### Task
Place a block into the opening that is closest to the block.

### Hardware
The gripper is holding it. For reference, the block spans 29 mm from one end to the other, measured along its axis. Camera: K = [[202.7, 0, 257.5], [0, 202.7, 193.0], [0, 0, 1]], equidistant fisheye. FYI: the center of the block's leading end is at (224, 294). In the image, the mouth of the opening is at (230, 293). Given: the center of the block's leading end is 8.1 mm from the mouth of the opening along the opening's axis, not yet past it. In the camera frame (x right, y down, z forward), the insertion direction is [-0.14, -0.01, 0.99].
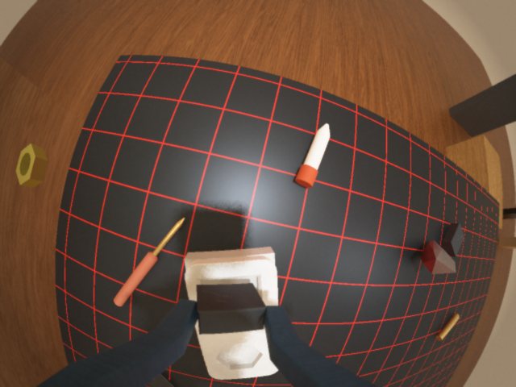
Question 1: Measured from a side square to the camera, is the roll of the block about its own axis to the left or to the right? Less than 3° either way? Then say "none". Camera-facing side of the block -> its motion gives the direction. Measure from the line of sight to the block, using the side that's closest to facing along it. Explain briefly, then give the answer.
Across its leading end, its midline runs from (198, 294) to (249, 292)
Square to the camera, that would run from (199, 299) to (249, 288)
So it's rolled about 13° to the right
Answer: right

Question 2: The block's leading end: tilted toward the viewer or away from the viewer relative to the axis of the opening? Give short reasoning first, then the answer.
Leading end at (224, 294)
20 mm back along its center line: (229, 312)
If it were straight, that would be at (224, 311)
The difference has a component of 1.7 px away from the viewer
At about 1.45 px/mm, that's 1.7 / 1.45 = 1.2 mm
Its tail end leans asin(1.2 / 20) = 3° that way, so its leading end points toward the viewer
Answer: toward

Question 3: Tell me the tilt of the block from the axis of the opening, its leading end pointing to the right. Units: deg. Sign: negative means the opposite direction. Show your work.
Leading end at (224, 294)
20 mm back along its center line: (229, 312)
If it were straight, that would be at (224, 311)
The difference has a component of 5.7 px to the right
At about 1.85 px/mm, that's 5.7 / 1.85 = 3.1 mm
Its tail end leans asin(3.1 / 20) = 9° that way, so its leading end points to the left
Answer: -9

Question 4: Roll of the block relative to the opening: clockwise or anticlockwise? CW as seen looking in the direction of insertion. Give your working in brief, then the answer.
Across its leading end, its midline runs from (198, 294) to (249, 292)
Matched to the opening, that would run from (198, 297) to (249, 290)
So it's rolled about 7° clockwise
Answer: clockwise

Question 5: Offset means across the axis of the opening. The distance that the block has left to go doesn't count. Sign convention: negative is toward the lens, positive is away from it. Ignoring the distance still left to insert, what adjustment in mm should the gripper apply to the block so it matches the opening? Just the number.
3.5

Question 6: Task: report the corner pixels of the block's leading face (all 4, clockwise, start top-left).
(198, 285), (250, 283), (249, 301), (198, 304)

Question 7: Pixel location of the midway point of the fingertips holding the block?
(230, 314)

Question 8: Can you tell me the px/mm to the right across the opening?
1.5

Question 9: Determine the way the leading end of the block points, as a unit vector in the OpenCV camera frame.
[-0.28, -0.07, 0.96]

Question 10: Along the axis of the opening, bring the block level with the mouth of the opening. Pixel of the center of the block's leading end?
(224, 288)
